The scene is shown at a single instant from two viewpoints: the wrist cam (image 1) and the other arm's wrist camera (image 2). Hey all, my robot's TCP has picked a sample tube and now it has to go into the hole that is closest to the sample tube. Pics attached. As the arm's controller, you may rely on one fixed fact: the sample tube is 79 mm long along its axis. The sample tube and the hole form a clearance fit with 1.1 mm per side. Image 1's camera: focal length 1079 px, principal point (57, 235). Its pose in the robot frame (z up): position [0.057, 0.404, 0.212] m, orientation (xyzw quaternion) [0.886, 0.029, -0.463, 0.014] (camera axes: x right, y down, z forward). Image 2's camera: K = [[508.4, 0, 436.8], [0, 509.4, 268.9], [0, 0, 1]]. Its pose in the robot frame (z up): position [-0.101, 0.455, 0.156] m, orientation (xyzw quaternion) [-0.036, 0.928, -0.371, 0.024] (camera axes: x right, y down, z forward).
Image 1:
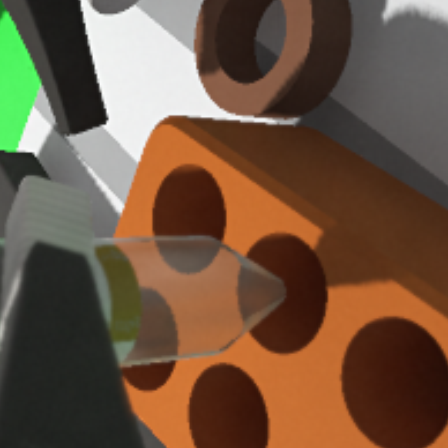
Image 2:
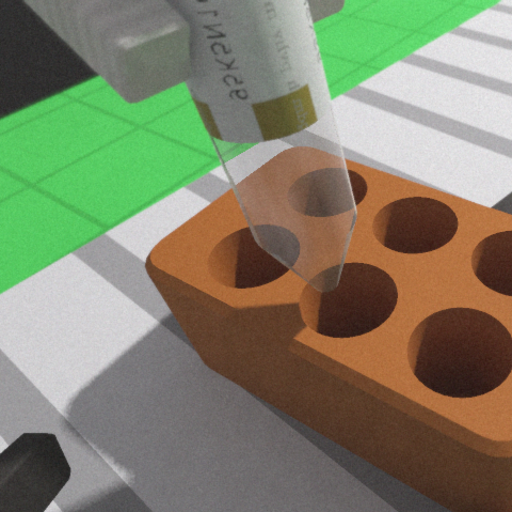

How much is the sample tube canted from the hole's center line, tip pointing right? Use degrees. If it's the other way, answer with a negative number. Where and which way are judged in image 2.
+3
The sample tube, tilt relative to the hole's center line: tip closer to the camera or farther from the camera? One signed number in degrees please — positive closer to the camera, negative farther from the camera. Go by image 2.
+2
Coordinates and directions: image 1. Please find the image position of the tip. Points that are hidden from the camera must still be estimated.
(274, 291)
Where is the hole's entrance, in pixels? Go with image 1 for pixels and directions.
(280, 293)
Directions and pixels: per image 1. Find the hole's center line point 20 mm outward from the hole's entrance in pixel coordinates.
(194, 296)
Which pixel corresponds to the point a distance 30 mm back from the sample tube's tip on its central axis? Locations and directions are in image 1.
(143, 300)
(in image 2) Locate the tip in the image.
(326, 283)
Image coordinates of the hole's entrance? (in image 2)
(348, 297)
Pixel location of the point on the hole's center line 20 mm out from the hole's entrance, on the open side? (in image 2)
(333, 228)
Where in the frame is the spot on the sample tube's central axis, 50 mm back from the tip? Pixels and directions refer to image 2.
(243, 36)
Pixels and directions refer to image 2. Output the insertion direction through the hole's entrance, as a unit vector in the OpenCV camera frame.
[0.02, 0.69, 0.72]
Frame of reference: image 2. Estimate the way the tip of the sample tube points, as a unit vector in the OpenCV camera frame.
[0.08, 0.70, 0.71]
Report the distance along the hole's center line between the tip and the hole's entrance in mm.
5.2 mm
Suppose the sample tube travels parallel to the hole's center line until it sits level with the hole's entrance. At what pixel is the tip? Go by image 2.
(331, 300)
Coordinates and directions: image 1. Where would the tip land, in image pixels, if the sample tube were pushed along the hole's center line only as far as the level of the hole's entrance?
(296, 290)
